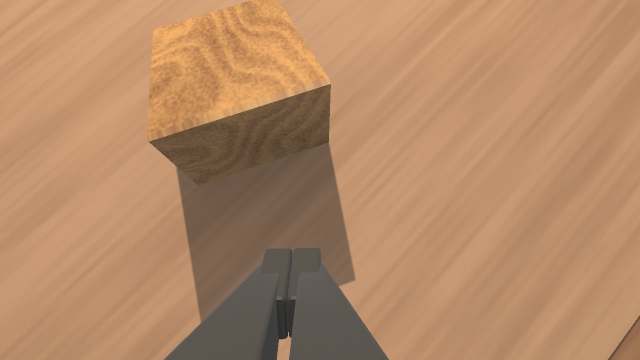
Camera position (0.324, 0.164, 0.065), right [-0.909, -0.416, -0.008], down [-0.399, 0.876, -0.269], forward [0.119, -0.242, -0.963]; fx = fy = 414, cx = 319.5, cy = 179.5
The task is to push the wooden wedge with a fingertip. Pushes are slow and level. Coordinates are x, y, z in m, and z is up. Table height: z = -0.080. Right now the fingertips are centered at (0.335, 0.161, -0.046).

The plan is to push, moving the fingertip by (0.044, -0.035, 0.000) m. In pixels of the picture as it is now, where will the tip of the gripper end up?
(210, 92)

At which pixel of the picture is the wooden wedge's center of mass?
(238, 88)

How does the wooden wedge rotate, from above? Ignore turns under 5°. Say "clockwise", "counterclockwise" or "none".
clockwise
